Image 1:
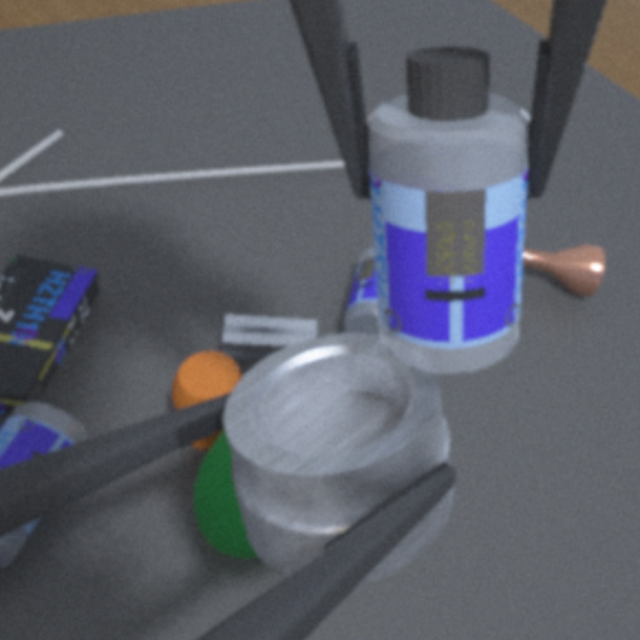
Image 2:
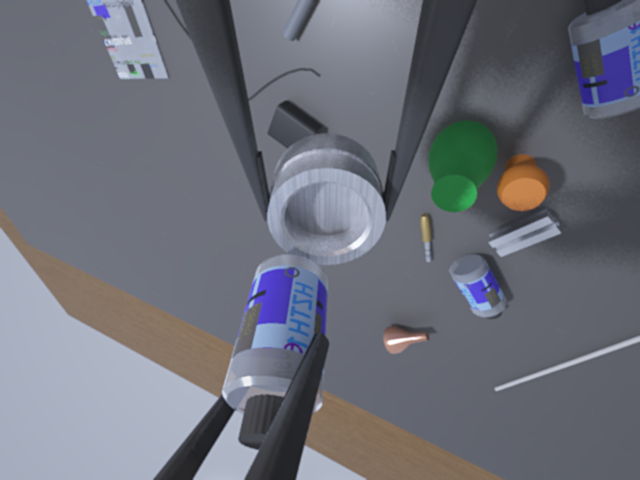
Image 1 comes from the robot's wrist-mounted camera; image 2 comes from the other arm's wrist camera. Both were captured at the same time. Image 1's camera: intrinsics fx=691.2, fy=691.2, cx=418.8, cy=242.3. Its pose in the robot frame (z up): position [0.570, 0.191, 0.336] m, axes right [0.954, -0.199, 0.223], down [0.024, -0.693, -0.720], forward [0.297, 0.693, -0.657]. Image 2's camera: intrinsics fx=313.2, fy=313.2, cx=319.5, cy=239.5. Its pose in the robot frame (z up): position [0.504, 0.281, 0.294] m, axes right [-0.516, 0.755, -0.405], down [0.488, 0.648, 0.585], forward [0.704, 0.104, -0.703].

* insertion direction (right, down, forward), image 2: [0.01, -0.63, 0.78]

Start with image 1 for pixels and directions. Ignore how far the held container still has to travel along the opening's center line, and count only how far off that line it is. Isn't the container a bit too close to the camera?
No

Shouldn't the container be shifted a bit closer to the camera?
Yes
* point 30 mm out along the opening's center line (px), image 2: (326, 266)
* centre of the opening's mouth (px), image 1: (333, 394)
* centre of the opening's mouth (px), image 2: (326, 222)
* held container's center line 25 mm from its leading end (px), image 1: (448, 252)
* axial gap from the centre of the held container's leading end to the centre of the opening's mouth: 9.9 mm
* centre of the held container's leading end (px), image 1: (448, 336)
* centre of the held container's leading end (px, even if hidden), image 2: (292, 277)
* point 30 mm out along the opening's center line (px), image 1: (316, 296)

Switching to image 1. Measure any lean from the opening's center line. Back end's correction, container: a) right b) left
b

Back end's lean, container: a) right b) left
a
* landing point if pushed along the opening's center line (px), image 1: (450, 366)
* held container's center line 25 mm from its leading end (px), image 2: (285, 319)
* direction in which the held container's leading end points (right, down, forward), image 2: [0.06, -0.66, 0.75]
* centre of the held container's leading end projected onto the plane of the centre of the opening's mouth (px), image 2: (293, 264)

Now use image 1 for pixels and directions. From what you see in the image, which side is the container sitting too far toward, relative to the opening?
The right

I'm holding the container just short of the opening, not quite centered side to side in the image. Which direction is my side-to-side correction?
Leftward.

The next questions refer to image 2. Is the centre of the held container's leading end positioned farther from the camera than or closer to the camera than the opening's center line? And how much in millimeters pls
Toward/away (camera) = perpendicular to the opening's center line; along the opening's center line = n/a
28.7 mm farther

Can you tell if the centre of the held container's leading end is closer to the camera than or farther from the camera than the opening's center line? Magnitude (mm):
28.7 mm farther

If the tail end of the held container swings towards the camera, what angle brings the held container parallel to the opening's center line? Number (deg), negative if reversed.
2.3
